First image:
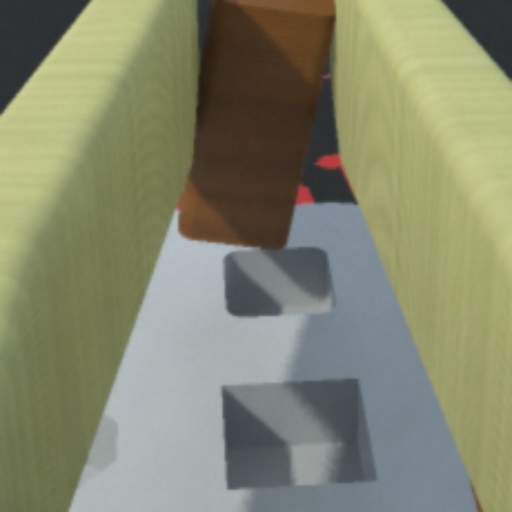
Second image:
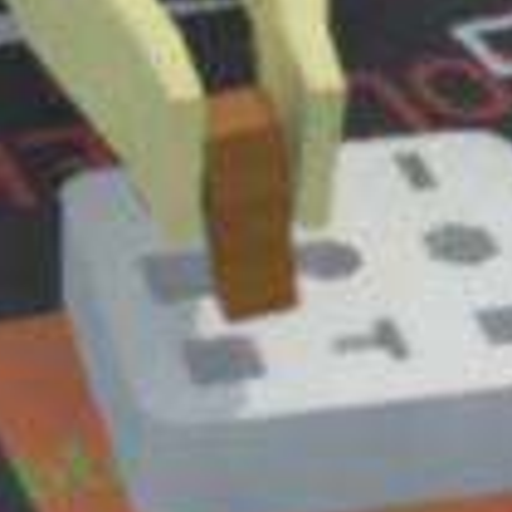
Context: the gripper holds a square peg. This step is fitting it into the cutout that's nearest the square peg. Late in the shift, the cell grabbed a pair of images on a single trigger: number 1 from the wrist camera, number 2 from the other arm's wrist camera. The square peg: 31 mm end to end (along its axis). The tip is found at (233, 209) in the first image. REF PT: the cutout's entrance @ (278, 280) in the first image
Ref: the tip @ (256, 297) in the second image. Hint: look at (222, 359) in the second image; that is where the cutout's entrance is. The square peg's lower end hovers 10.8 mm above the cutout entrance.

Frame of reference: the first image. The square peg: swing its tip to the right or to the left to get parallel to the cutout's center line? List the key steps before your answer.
Tip at (233, 209)
20 mm back along its center line: (260, 67)
If it were straight, that would be at (228, 59)
The difference has a component of 31.7 px to the right
At about 9.04 px/mm, that's 31.7 / 9.04 = 3.5 mm
Its top leans asin(3.5 / 20) = 10° that way, so its tip points to the left
Answer: right
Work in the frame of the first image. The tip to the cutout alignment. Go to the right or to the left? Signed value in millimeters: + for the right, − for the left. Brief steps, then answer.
Tip at (233, 209), cutout at (278, 280)
Gap along the axis ≈ 10.8 mm
Pushed straight in, it lands at (235, 284)
Its miss has a component of 42.7 px to the left
Scale that way ≈ 8.3 px/mm
Offset = 42.7 / 8.3 = 5.1 mm
Answer: 5.1
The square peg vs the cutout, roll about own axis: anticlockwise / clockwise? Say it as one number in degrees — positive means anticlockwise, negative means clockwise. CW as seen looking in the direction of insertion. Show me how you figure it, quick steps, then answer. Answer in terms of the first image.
Across its tip, its midline runs from (179, 202) to (286, 216)
Matched to the cutout, that would run from (179, 204) to (286, 214)
So it's rolled about 3° clockwise
Answer: -3
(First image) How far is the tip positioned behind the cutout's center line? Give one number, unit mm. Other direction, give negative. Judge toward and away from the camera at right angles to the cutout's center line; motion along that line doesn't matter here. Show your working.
The first image: tip at (233, 209), cutout at (278, 280)
The second image: tip at (256, 297), cutout at (222, 359)
Let g be the gap along the axis, d the offset away from the first image's camera, and s the offset to the right in the first image
s ≈ -5.1 mm
In the first image it looks 8.2 mm out along the axis: 0.8 g + 0.61 d + 0.01 s = 8.2
In the second image it looks 9.8 mm out along the axis: 0.82 g - 0.55 d - 0.14 s = 9.8
Solving: g = 10.7 mm, d = -0.5 mm
Answer: -0.5
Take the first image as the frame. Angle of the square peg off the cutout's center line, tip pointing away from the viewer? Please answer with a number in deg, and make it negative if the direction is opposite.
4
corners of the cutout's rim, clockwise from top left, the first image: (222, 251), (326, 246), (337, 312), (226, 318)
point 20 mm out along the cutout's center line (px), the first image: (276, 138)
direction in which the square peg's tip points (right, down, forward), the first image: [-0.16, 0.86, 0.48]
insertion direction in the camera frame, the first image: [0.02, 0.91, 0.42]
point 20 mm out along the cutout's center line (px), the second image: (229, 251)
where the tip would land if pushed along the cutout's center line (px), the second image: (252, 354)
